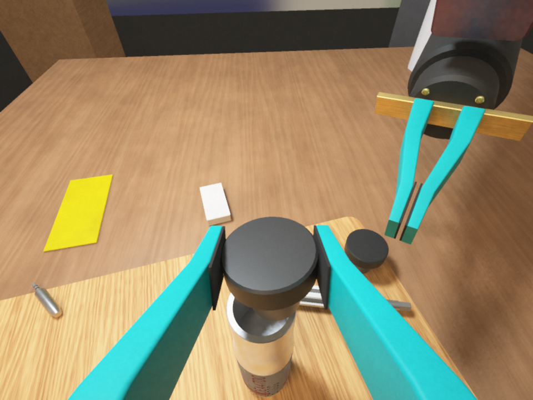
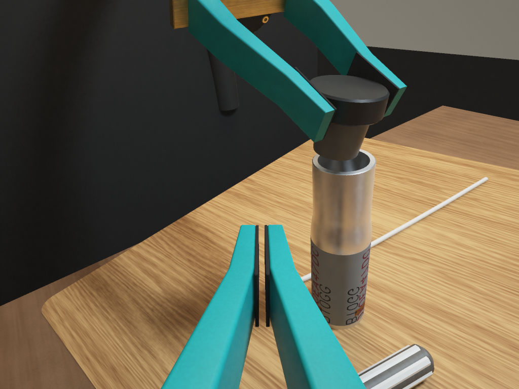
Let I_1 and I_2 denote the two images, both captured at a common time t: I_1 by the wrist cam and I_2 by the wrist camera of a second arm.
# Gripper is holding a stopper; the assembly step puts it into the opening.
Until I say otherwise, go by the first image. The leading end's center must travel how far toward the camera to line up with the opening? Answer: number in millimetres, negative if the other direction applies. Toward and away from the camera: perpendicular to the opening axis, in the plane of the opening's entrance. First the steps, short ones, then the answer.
The first image: leading end at x=275, y=296, opening at x=261, y=305
The second image: leading end at x=335, y=149, opening at x=343, y=159
Let g be the gap along the axis, d the offset away from the first image's camera, and s the offset to the right in the first image
s ≈ 6.9 mm
In the first image it looks 3.6 mm out along the axis: 0.39 g + 0.92 d - 0.05 s = 3.6
In the second image it looks 5.3 mm out along the axis: 0.89 g - 0.31 d - 0.32 s = 5.3
Solving: g = 8.7 mm, d = 0.6 mm
Answer: 0.6

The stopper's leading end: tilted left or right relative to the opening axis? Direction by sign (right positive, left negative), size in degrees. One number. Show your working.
Leading end at x=275, y=296
30 mm back along its center line: x=269, y=256
If it were straight, that would be at x=276, y=263
The difference has a component of 6.6 px left
At about 2.47 px/mm, that's 6.6 / 2.47 = 2.7 mm
Its top leans asin(2.7 / 30) = 5° that way, so its leading end points right
Answer: 5

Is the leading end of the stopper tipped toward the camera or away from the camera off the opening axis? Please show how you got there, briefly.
Leading end at x=275, y=296
30 mm back along its center line: x=269, y=256
If it were straight, that would be at x=276, y=263
The difference has a component of 7.8 px away from the camera
At about 2.16 px/mm, that's 7.8 / 2.16 = 3.6 mm
Its top leans asin(3.6 / 30) = 7° that way, so its leading end points toward the camera
Answer: toward

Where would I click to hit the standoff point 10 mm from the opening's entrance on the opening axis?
x=260, y=296

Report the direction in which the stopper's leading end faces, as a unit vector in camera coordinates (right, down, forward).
[0.10, 0.76, 0.64]

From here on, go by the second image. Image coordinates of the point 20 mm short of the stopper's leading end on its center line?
x=342, y=114

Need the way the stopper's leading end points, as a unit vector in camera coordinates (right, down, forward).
[-0.05, 0.82, 0.57]

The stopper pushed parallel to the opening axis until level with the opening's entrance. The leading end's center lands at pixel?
x=335, y=163

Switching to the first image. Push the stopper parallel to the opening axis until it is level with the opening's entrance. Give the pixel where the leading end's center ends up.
x=275, y=304
